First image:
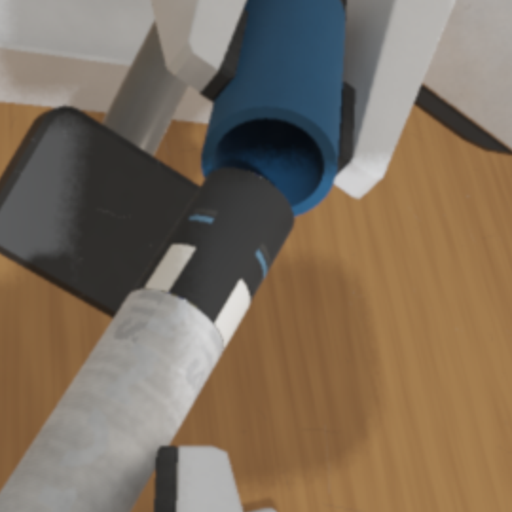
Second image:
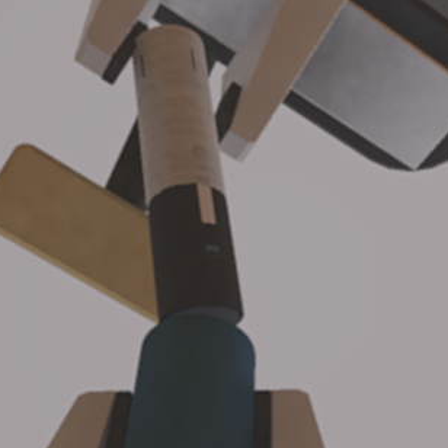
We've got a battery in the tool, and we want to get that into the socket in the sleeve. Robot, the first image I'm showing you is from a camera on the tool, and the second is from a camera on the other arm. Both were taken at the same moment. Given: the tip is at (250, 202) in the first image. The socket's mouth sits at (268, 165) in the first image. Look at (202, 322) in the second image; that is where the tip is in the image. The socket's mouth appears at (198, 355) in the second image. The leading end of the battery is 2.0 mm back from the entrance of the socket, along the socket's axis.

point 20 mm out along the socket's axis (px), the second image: (207, 252)
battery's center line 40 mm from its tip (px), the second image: (170, 70)
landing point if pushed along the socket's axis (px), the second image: (201, 334)
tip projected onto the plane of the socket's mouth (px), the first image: (251, 190)

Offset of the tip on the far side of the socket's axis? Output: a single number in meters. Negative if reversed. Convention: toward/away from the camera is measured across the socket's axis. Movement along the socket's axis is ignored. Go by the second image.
-0.0037

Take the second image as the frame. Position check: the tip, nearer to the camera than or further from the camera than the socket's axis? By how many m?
nearer, 0.0037 m

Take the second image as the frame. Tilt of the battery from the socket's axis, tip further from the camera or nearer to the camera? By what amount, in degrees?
further, 21°

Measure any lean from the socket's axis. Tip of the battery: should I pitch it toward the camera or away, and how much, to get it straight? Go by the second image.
Toward, 21°

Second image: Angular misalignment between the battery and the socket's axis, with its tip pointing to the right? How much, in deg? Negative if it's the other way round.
11

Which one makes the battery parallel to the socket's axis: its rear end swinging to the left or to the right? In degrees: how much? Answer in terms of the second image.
right, 11°

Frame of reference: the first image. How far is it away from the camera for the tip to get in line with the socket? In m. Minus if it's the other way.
-0.0035

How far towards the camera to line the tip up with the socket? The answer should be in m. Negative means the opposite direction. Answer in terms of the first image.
0.0035

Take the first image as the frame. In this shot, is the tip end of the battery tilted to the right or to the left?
It's tilted to the right.

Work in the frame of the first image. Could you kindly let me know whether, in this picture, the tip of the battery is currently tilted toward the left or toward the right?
The tip is tilted toward the right.
